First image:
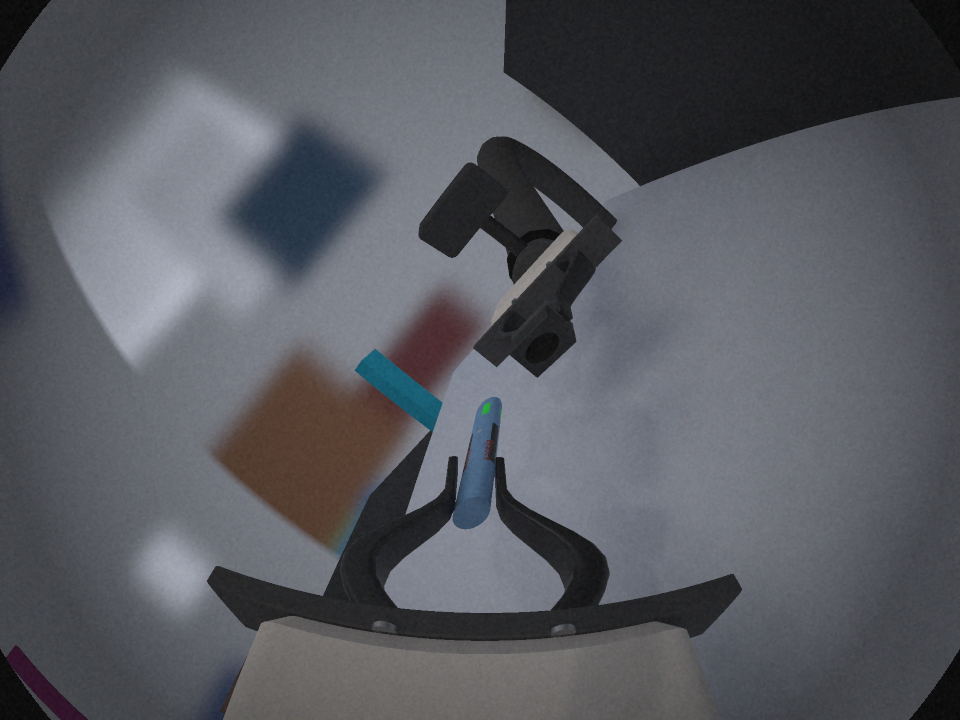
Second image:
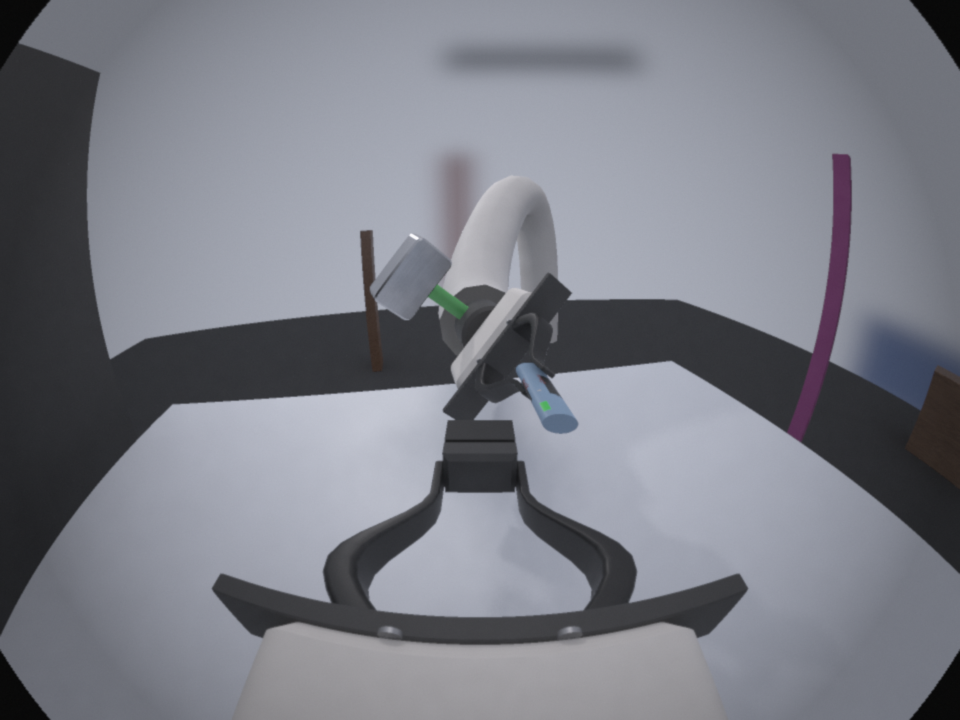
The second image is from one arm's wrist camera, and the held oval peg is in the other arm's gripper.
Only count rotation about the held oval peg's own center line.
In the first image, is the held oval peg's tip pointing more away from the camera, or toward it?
away
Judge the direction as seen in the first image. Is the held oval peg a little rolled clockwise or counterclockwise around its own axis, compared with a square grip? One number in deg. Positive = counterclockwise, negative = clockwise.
-26
